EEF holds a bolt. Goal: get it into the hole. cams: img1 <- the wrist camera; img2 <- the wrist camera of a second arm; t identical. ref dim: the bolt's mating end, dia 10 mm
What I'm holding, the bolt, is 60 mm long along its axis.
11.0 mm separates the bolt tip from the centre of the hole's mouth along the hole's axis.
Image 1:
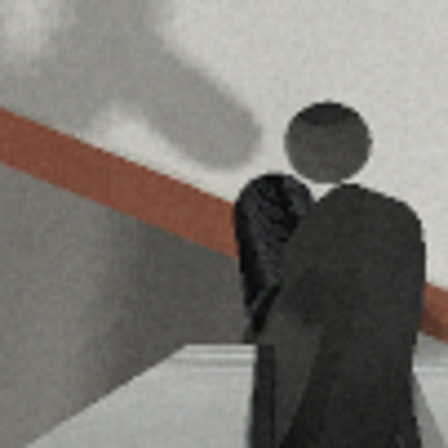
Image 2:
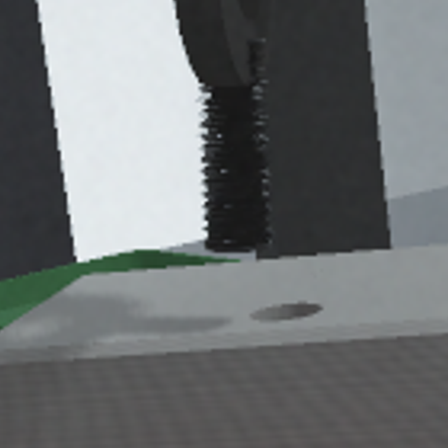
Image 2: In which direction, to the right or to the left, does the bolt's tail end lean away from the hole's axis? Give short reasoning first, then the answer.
Leading end at (238, 247)
30 mm back along its center line: (229, 28)
If it were straight, that would be at (210, 30)
The difference has a component of 18.7 px to the right
At about 7.4 px/mm, that's 18.7 / 7.4 = 2.5 mm
Its tail end leans asin(2.5 / 30) = 5° that way, so its leading end points to the left
Answer: right

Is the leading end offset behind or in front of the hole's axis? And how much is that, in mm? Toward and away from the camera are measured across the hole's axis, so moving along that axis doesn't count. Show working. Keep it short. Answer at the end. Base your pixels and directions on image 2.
Image 2: leading end at (238, 247), hole at (286, 312)
Image 1: leading end at (274, 210), hole at (327, 143)
Let g be the gap along the axis, d the offset away from image 2's camera, and s the offset to the right in image 2
s ≈ -5.6 mm
In image 2 it looks 9.7 mm out along the axis: 0.98 g + 0.21 d = 9.7
In image 1 it looks 7.3 mm out along the axis: 0.36 g - 0.9 d + 0.23 s = 7.3
Solving: g = 11.0 mm, d = -5.1 mm
Answer: in front, 5.1 mm
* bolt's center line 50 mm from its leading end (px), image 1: (316, 428)
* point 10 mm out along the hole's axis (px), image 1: (329, 175)
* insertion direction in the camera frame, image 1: [0.00, -0.43, 0.90]
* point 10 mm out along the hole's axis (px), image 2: (277, 243)
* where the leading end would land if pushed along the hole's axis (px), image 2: (248, 324)
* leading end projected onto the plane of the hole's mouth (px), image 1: (274, 174)
